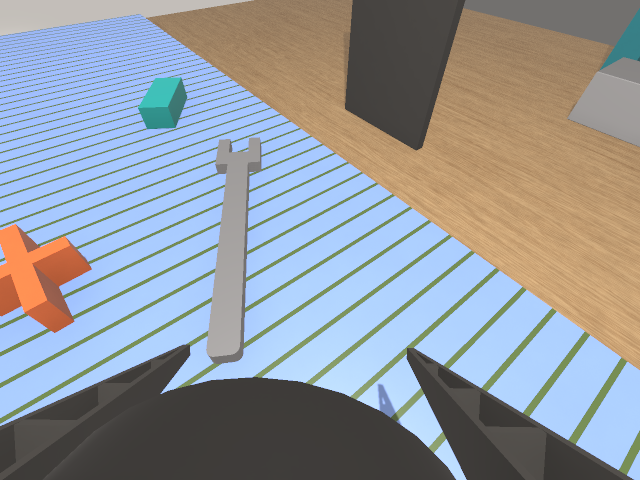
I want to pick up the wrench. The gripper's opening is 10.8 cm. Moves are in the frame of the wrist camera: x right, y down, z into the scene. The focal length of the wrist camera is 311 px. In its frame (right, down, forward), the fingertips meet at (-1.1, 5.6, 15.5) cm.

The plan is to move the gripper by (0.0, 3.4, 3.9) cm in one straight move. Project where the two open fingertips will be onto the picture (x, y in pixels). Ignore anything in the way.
(215, 382) and (388, 385)

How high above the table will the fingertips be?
2.9 cm

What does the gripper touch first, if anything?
Nothing

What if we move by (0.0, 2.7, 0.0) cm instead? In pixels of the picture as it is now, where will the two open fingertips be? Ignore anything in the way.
(190, 403) and (406, 406)

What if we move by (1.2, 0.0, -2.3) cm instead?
(196, 369) and (451, 372)

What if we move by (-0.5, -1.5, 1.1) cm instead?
(190, 315) and (392, 318)

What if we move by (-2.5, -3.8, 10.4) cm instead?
(212, 259) and (342, 261)

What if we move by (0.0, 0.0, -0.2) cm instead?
(188, 351) and (408, 355)

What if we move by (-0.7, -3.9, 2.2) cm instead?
(194, 267) and (384, 270)

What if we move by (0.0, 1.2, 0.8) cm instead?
(196, 367) and (402, 370)
